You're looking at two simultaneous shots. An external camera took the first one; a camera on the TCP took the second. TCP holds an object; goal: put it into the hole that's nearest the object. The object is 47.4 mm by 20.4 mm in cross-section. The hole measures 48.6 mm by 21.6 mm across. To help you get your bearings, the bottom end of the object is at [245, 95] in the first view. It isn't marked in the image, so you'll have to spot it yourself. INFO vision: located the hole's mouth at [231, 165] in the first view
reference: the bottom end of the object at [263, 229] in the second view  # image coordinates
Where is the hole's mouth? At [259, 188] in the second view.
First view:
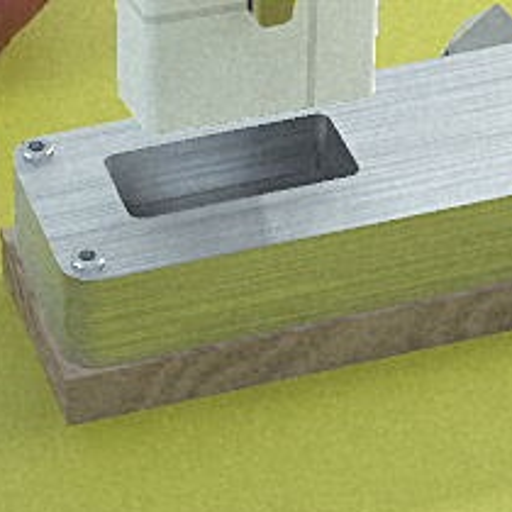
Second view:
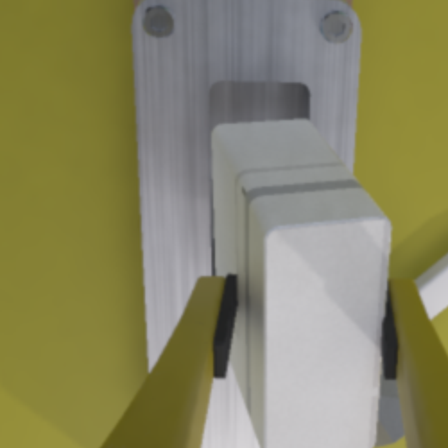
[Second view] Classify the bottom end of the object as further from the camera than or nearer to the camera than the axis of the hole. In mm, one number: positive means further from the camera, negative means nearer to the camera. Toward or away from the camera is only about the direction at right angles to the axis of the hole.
2.6
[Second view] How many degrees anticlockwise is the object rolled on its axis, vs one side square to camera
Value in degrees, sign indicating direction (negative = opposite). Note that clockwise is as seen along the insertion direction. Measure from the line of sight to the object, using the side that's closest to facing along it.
-24
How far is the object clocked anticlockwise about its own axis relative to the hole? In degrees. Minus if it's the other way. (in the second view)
1
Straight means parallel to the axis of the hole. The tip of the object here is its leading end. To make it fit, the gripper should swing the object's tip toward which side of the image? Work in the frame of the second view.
Right
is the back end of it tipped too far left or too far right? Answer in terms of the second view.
right
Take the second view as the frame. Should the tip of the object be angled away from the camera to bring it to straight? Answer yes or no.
yes
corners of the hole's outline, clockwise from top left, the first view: [100, 156], [326, 111], [363, 173], [131, 221]
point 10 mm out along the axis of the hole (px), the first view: [232, 125]
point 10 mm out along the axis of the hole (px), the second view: [261, 205]
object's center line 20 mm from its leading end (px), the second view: [286, 275]
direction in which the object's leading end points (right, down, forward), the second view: [-0.31, -0.47, 0.83]
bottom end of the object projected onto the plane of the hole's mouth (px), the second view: [259, 199]
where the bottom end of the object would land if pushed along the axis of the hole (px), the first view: [243, 162]
